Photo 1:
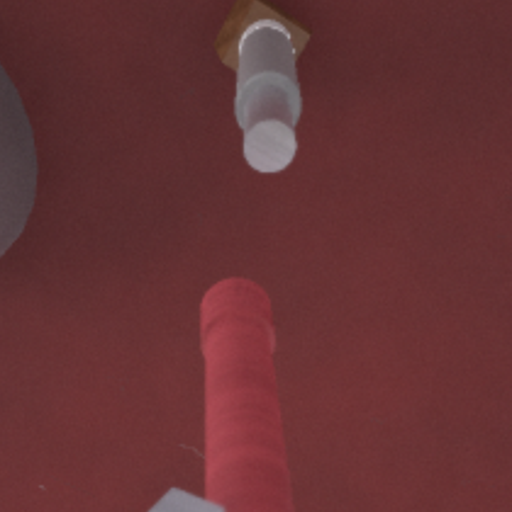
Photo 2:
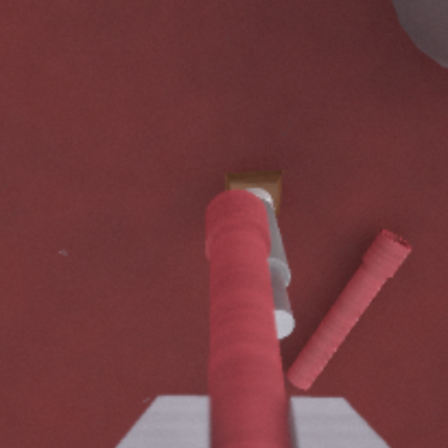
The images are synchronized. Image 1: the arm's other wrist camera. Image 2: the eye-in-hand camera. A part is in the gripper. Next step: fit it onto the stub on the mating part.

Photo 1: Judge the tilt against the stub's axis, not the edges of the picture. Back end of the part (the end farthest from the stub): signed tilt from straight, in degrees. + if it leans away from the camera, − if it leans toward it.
-3°
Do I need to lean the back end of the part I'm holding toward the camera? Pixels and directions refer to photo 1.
No.
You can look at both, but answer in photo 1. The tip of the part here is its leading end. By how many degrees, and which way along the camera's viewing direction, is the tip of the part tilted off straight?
3° away from the camera
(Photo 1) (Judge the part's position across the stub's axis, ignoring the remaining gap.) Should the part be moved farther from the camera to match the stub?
No
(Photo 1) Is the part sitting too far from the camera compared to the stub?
Yes
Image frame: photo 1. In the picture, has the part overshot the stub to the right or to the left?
It has overshot to the left.
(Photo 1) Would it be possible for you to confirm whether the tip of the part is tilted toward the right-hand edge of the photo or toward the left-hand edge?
It is tilted toward the left-hand edge.
